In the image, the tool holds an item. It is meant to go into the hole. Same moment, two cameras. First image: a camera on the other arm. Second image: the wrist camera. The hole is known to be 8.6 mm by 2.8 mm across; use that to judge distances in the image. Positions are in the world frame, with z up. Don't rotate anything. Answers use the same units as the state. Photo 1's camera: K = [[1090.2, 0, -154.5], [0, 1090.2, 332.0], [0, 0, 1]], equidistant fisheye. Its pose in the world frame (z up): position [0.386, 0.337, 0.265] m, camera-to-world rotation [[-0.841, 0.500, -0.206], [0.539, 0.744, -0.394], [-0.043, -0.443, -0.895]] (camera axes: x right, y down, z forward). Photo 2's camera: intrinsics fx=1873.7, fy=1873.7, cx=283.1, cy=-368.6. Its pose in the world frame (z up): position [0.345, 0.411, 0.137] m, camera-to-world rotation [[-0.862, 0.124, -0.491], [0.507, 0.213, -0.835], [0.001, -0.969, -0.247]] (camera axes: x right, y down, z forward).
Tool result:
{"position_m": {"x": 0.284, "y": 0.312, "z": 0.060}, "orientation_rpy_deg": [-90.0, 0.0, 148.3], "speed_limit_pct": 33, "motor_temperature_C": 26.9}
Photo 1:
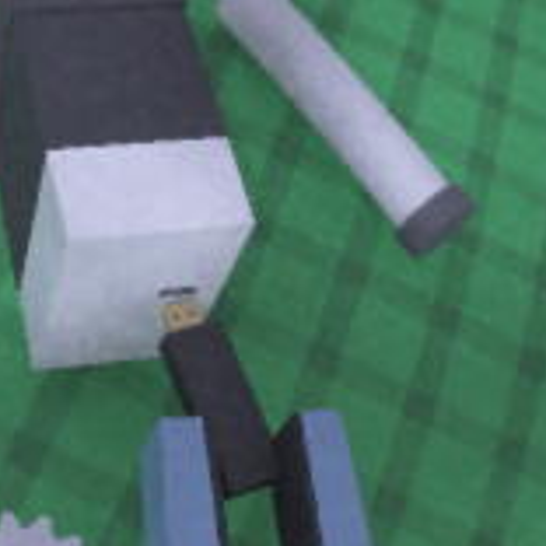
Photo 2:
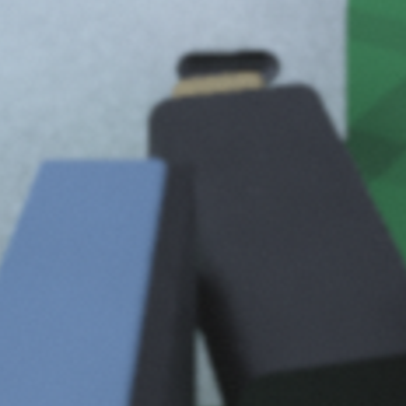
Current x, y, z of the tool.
{"x": 0.284, "y": 0.312, "z": 0.060}
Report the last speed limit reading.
33%
